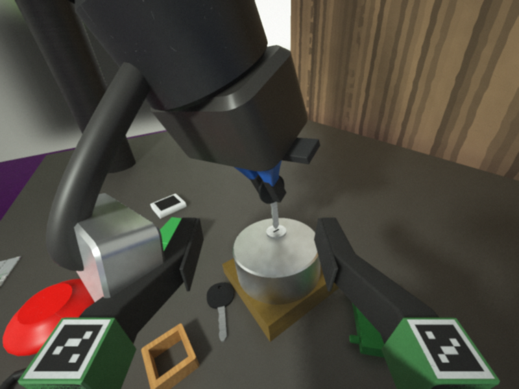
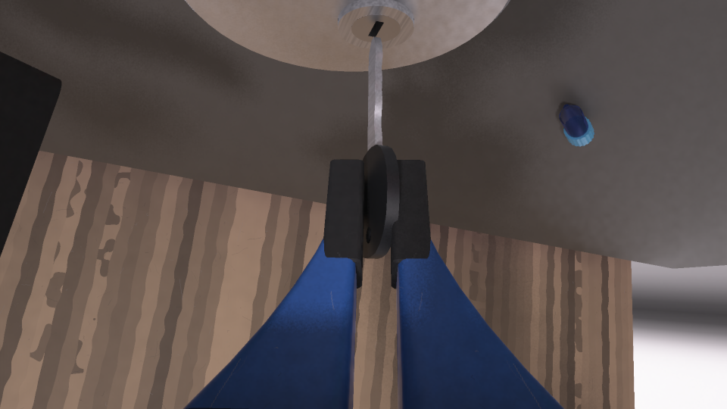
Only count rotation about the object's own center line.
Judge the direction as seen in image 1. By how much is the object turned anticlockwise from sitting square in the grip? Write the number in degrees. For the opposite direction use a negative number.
-18
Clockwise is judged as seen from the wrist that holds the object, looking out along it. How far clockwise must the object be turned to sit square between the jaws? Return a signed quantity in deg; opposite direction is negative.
-18
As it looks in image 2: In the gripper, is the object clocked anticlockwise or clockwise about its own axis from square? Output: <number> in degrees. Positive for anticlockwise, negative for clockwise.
-18
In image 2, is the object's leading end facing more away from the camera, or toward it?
away
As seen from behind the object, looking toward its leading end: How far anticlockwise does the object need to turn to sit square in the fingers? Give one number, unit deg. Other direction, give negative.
18
